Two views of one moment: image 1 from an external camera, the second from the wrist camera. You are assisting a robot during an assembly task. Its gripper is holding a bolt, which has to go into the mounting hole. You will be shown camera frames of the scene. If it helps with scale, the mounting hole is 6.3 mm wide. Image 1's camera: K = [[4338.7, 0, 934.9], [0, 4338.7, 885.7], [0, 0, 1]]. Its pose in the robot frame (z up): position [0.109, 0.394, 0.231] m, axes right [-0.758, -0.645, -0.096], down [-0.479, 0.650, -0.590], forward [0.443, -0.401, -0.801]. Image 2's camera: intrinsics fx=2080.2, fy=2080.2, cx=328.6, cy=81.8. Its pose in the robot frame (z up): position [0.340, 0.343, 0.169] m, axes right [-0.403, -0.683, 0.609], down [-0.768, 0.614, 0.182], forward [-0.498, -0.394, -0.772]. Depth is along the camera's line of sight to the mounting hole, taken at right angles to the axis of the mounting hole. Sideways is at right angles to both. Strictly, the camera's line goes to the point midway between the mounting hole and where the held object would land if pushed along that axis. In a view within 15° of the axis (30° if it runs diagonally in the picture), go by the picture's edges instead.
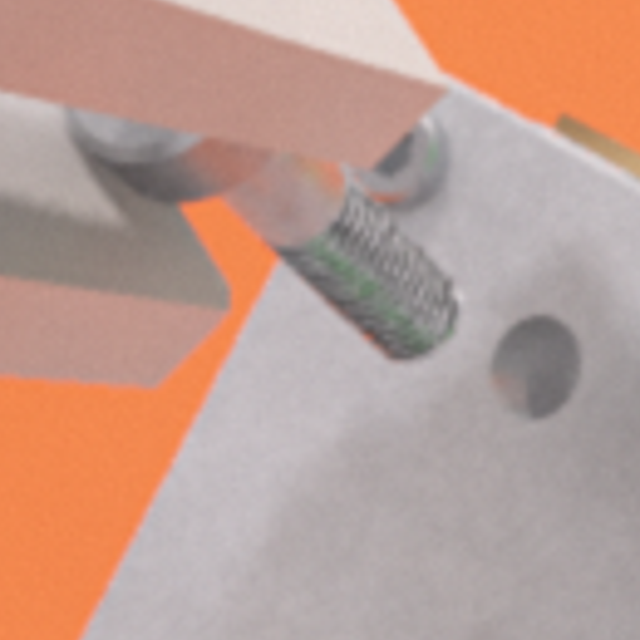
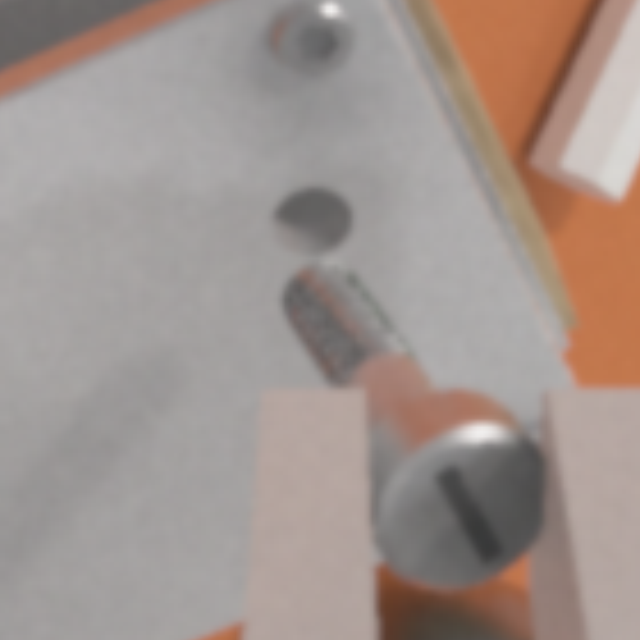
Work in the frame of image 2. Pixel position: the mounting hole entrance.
(312, 222)

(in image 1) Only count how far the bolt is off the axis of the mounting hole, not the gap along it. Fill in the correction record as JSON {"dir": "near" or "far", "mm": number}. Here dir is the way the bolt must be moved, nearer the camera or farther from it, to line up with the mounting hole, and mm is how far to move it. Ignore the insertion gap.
{"dir": "near", "mm": 1.2}

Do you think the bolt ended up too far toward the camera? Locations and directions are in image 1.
No

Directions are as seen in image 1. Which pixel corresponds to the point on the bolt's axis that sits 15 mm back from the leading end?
(289, 191)

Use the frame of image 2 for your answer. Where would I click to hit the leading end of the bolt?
(319, 295)

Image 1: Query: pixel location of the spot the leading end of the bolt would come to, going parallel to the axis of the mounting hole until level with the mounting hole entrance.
(519, 362)

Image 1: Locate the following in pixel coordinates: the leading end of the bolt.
(417, 318)

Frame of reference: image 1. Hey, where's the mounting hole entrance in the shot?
(535, 368)

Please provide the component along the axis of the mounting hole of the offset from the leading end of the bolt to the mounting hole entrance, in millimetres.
10.8 mm

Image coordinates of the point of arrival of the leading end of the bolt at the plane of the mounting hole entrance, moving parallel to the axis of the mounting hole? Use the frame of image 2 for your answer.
(303, 212)

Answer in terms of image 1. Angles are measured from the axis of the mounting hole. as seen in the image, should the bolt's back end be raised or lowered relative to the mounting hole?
it should be lowered.

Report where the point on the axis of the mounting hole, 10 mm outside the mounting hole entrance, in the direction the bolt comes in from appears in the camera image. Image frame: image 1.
(442, 327)

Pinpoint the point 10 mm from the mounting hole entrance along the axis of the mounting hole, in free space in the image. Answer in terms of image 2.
(327, 298)

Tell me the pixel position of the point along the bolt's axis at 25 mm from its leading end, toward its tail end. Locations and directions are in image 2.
(444, 478)
